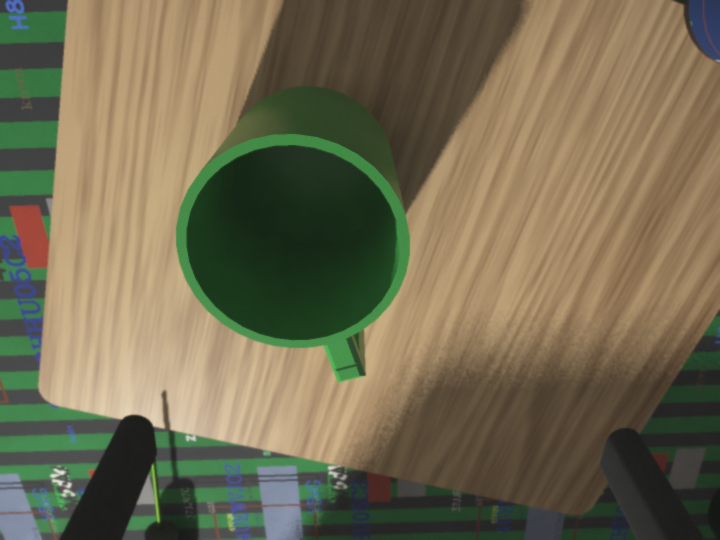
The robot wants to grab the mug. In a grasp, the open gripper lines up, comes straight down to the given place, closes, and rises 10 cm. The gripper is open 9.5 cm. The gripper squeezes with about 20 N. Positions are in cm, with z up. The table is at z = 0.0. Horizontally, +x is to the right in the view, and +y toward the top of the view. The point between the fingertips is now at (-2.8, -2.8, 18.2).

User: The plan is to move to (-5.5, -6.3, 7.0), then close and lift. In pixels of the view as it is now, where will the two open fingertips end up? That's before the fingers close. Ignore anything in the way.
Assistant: (182, 315) and (417, 323)

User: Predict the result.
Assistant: It's held firmly, and lifts cleanly.
